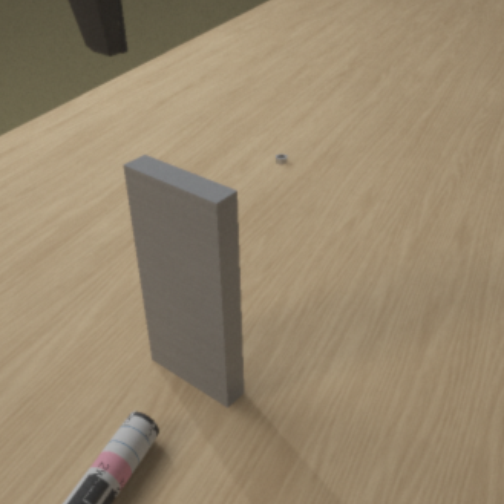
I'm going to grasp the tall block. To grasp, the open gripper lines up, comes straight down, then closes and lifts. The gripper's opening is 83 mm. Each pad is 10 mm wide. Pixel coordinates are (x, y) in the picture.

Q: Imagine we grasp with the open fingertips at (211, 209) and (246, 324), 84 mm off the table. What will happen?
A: A finger catches its edge, and pushes it aside.
